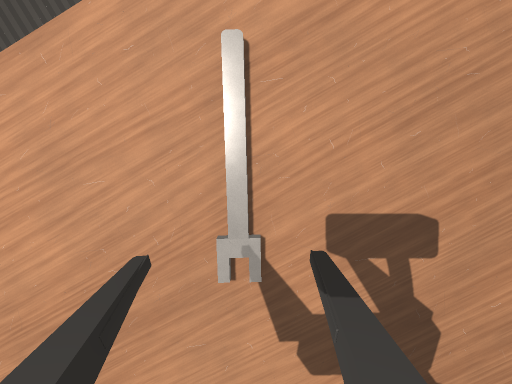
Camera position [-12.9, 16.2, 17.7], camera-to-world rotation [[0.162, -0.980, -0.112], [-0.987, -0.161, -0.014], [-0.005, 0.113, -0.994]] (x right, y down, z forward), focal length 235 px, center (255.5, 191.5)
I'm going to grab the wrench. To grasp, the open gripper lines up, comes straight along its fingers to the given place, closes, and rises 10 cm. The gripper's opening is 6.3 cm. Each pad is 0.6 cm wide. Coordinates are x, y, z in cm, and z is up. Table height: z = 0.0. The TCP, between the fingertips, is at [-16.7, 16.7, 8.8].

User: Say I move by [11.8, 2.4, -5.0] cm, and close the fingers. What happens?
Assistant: The fingers miss it, and close on air.

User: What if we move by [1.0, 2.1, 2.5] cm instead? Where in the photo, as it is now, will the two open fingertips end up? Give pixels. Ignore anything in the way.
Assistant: [42, 251] and [264, 245]

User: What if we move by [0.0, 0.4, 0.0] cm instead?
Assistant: [139, 258] and [299, 253]

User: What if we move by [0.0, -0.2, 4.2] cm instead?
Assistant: [71, 338] and [361, 330]

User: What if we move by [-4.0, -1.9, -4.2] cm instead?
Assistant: [206, 301] and [313, 298]
